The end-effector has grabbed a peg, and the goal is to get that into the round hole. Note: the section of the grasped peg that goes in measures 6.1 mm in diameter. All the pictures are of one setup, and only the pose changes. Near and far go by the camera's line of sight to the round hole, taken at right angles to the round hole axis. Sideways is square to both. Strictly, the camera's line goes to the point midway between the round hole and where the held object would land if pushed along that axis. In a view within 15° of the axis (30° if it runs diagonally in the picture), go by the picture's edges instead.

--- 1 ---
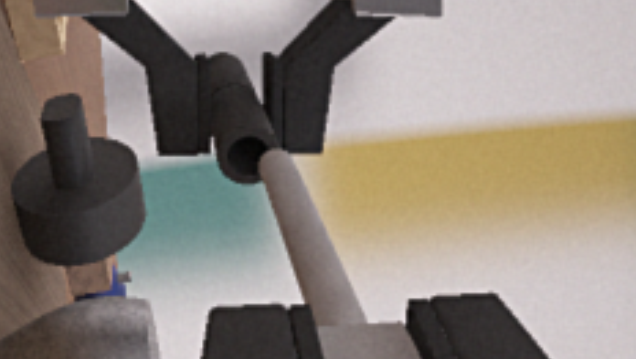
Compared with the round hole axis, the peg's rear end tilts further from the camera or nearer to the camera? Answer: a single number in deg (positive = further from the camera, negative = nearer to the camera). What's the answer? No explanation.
-2
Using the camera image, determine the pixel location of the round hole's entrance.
[249, 156]
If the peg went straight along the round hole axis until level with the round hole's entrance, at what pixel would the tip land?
[271, 154]
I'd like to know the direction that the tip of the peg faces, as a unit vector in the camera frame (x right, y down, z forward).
[0.00, -0.49, 0.87]

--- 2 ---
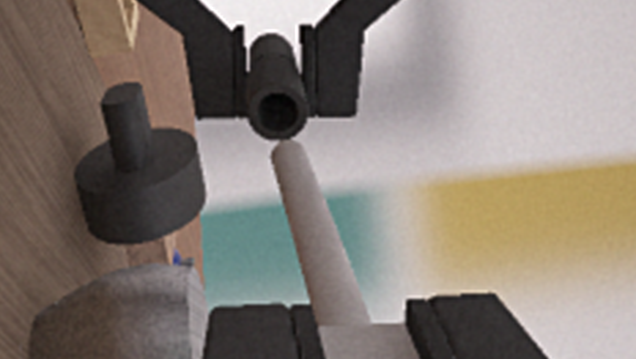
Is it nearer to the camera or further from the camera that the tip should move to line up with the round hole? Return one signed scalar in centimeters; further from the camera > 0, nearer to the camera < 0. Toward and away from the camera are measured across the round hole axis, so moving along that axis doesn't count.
-0.46
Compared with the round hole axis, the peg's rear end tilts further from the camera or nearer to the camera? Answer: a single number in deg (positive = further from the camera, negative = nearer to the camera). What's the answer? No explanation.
3
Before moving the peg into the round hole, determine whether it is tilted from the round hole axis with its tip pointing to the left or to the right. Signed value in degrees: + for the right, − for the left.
-4
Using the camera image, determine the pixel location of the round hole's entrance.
[277, 112]
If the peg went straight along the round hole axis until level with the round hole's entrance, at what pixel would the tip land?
[285, 135]
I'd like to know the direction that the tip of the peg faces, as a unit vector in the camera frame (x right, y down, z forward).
[0.03, -0.52, 0.86]

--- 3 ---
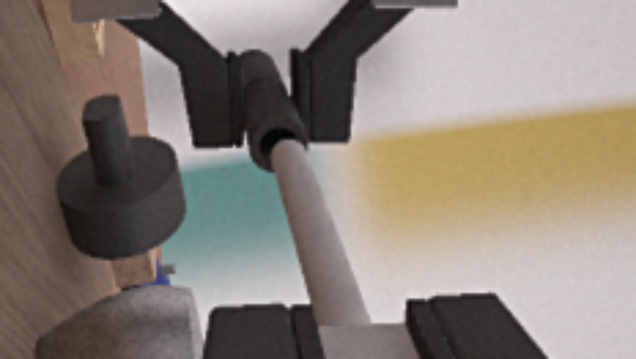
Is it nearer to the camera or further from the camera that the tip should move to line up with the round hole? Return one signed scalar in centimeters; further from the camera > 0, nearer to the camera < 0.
0.29
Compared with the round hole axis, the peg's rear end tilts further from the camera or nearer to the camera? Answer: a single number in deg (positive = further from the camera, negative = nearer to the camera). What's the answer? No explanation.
0
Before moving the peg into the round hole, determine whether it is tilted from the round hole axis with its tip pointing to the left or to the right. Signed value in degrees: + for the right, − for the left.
0
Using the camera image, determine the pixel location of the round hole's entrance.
[278, 146]
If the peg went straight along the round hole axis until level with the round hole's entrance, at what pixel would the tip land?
[279, 130]
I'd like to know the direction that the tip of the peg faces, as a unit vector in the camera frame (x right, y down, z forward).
[0.03, -0.52, 0.86]

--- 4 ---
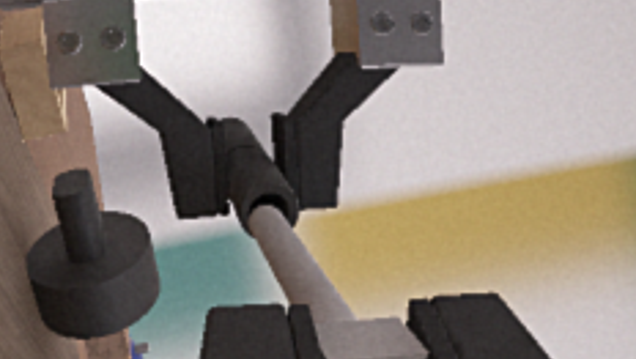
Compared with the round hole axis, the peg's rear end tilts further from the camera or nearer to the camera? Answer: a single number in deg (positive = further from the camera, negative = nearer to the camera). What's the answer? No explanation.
-5
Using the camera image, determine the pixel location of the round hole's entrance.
[269, 212]
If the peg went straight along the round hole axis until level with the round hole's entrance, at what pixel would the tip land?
[261, 213]
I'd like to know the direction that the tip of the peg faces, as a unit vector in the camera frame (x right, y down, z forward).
[-0.02, -0.34, 0.94]

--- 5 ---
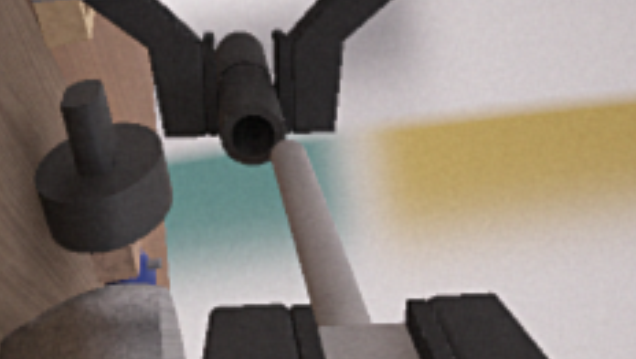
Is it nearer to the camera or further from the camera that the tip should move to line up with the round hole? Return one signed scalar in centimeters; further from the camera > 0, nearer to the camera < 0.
-0.43
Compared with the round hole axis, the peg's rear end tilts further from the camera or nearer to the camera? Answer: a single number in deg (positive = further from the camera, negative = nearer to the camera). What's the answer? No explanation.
-1
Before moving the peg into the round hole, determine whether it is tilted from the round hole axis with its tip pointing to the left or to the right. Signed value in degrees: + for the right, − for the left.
-2
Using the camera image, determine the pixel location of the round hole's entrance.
[253, 135]
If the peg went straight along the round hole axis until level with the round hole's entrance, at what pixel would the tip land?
[287, 152]
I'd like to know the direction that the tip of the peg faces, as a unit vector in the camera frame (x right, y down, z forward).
[0.03, -0.52, 0.86]

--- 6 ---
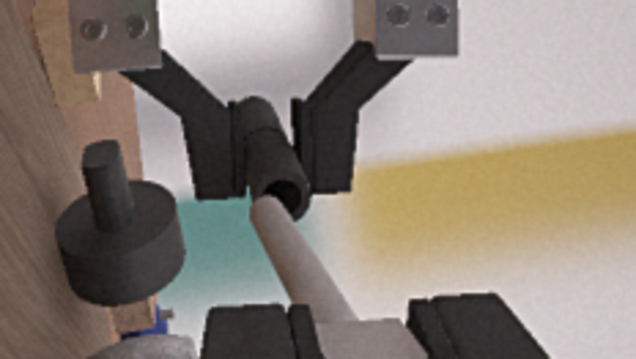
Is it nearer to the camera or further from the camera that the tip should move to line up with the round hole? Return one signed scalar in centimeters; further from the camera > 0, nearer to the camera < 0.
0.27
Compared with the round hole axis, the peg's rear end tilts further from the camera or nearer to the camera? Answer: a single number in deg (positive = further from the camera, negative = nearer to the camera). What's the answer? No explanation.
-6
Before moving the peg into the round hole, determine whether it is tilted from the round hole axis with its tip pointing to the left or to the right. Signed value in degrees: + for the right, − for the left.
-4
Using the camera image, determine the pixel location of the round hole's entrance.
[282, 198]
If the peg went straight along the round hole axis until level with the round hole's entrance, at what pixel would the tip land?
[259, 191]
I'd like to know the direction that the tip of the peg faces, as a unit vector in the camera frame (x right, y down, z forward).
[-0.02, -0.37, 0.93]

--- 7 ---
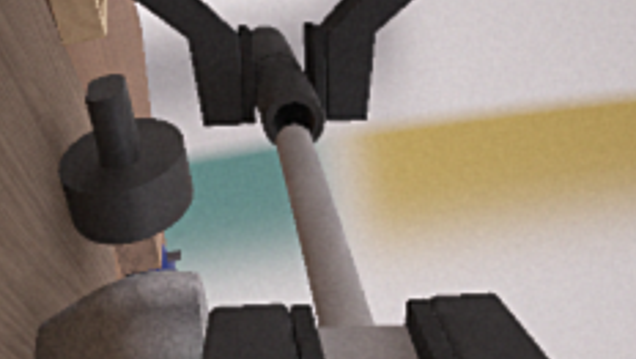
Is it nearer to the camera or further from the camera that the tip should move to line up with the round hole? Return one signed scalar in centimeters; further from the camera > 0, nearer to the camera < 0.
-0.04
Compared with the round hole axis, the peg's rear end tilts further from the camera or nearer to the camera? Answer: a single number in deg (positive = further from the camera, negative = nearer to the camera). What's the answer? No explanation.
2
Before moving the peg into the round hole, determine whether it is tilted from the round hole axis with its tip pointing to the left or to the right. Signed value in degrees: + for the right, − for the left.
1
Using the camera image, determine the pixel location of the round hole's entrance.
[294, 122]
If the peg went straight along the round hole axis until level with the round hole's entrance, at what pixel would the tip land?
[288, 126]
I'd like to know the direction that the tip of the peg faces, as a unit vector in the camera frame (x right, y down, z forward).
[0.04, -0.55, 0.83]

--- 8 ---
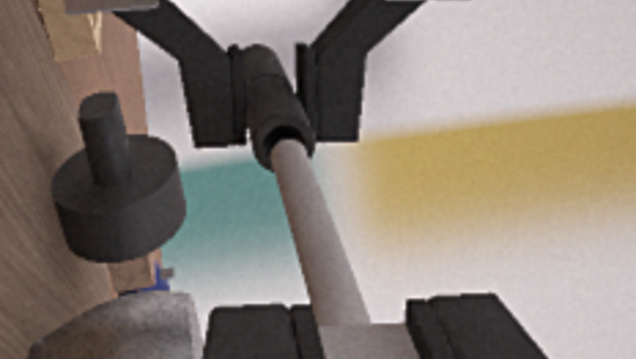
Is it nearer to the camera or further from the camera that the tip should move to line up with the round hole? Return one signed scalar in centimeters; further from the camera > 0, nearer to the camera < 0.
0.00
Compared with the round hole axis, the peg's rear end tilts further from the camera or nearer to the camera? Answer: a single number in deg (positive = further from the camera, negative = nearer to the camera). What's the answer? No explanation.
0
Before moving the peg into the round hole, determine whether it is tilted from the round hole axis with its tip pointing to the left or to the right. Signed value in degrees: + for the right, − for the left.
0
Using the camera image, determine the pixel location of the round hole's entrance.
[284, 144]
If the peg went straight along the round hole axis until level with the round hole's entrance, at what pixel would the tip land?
[284, 144]
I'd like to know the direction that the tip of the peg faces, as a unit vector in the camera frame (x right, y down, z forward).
[0.03, -0.52, 0.86]
